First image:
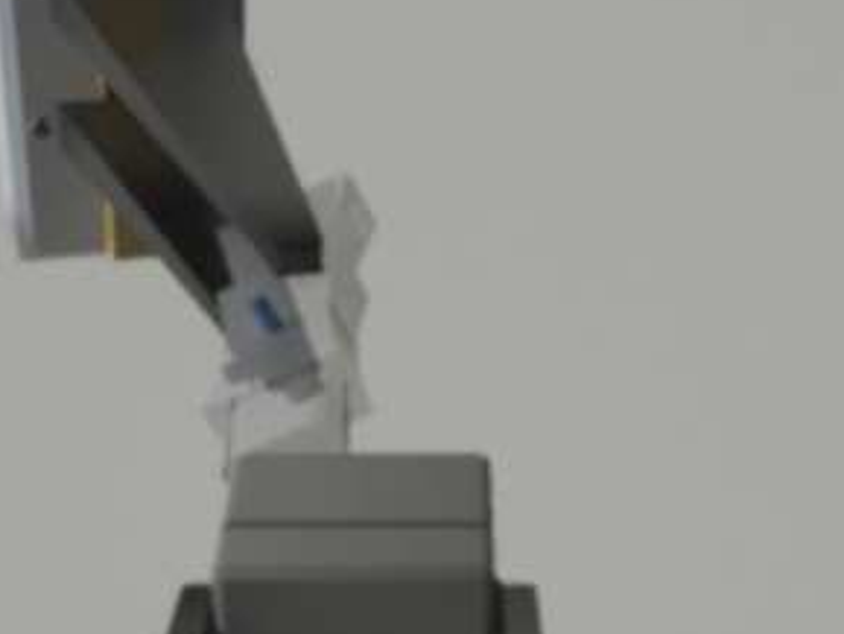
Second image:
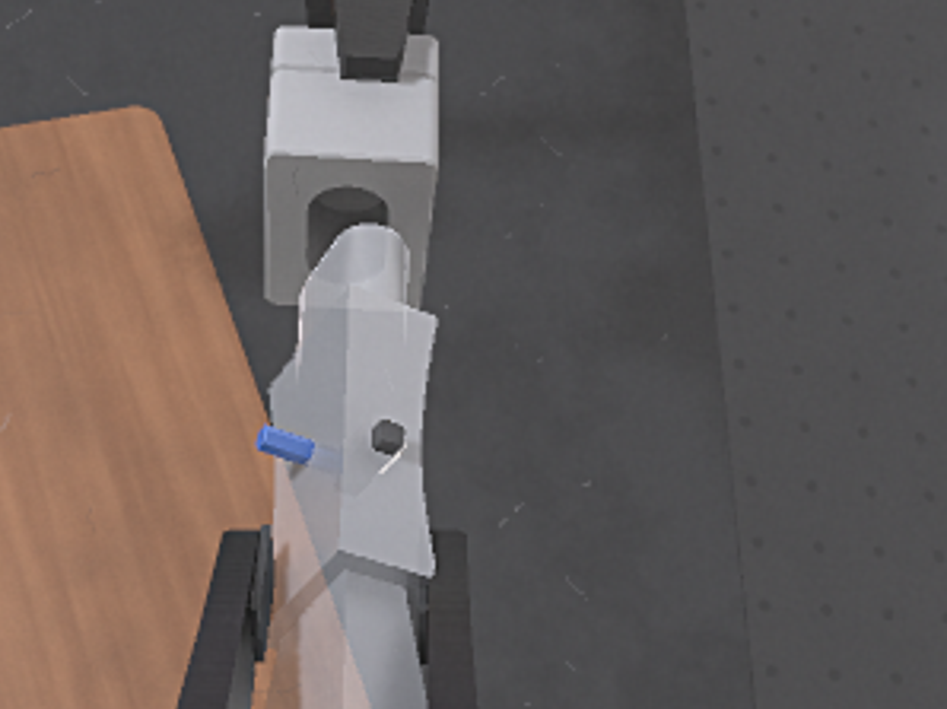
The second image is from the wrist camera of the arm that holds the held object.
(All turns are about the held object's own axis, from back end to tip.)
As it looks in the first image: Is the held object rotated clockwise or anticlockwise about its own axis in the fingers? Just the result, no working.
anticlockwise

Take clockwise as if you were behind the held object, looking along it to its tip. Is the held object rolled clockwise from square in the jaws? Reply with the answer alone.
yes

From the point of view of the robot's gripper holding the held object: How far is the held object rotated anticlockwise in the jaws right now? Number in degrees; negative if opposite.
-30
